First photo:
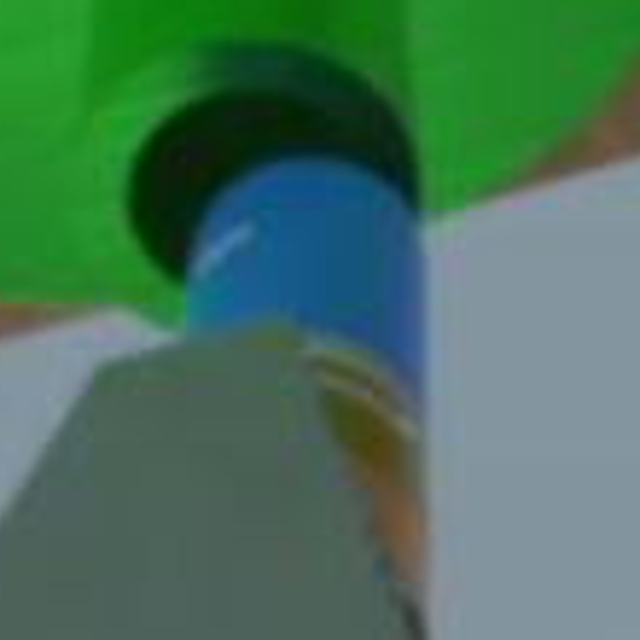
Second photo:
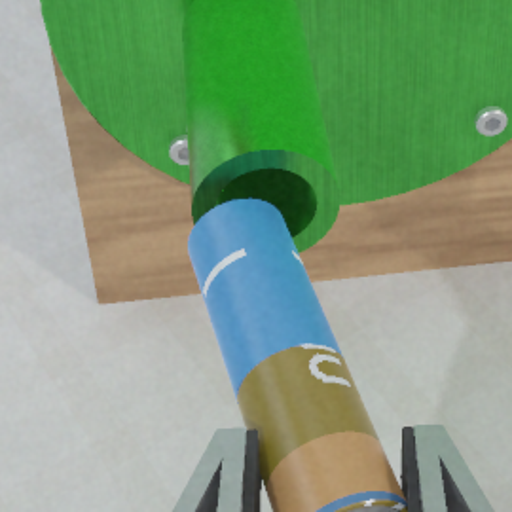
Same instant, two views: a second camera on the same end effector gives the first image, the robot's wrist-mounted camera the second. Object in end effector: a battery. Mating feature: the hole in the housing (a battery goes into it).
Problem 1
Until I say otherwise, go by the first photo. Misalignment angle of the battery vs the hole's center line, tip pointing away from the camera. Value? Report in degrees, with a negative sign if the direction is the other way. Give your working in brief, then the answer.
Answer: Tip at (310, 269)
10 mm back along its center line: (304, 332)
If it were straight, that would be at (312, 361)
The difference has a component of 27.4 px nearer to the camera
At about 14.95 px/mm, that's 27.4 / 14.95 = 1.8 mm
Its tail end leans asin(1.8 / 10) = 10° that way, so its tip points further from the camera
=> 10

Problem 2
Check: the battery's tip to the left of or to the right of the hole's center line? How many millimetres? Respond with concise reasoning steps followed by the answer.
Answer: Tip at (310, 269), hole at (245, 196)
Gap along the axis ≈ 2.3 mm
Pushed straight in, it lands at (309, 249)
Its miss has a component of 63.6 px to the right
Scale that way ≈ 16.38 px/mm
Offset = 63.6 / 16.38 = 3.9 mm
=> right, 3.9 mm

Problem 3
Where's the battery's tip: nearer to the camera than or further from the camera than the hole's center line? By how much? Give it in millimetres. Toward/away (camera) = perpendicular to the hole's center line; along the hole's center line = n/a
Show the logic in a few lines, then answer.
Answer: The first photo: tip at (310, 269), hole at (245, 196)
The second photo: tip at (235, 235), hole at (266, 207)
Let g be the gap along the axis, d the offset away from the first photo's camera, and s the offset to the right in the first photo
s ≈ 3.9 mm
In the first photo it looks 4.3 mm out along the axis: 0.51 g + 0.86 d - 0.02 s = 4.3
In the second photo it looks 3.3 mm out along the axis: 0.67 g - 0.26 d + 0.69 s = 3.3
Solving: g = 2.3 mm, d = 3.7 mm
=> further, 3.7 mm

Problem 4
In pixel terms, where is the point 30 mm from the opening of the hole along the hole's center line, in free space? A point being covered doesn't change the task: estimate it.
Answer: (242, 491)

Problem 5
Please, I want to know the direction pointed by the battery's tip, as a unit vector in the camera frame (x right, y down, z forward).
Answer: [-0.01, -0.15, 0.99]

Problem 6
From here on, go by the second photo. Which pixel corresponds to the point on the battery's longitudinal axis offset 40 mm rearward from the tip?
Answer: (324, 468)

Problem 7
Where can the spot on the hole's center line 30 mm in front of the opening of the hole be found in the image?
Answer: (288, 373)

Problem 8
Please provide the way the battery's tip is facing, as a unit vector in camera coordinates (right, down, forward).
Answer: [-0.30, -0.55, 0.78]

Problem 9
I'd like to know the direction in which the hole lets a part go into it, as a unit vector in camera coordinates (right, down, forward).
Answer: [-0.12, -0.56, 0.82]

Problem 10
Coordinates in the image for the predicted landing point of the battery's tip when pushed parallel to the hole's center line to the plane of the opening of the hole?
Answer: (234, 224)
